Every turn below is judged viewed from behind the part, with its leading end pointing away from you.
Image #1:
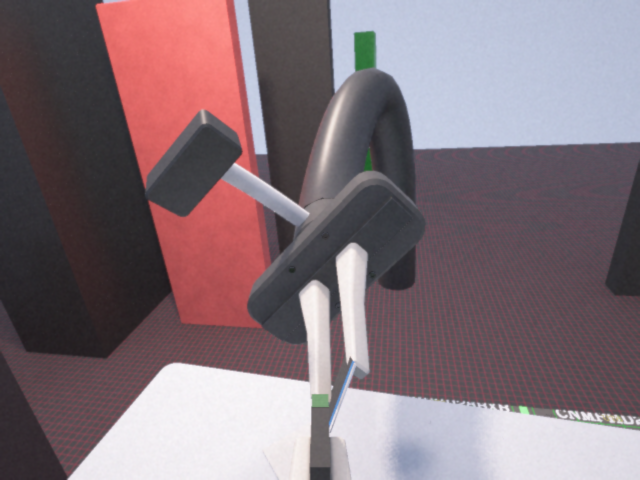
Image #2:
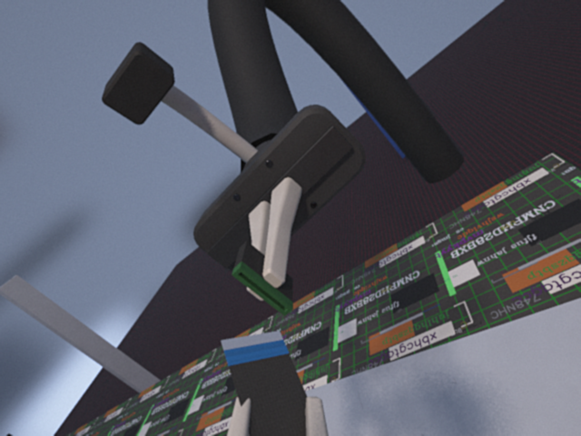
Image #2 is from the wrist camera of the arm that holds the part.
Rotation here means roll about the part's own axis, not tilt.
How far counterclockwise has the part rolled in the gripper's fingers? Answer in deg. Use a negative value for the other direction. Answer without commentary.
-25

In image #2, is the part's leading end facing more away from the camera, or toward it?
away
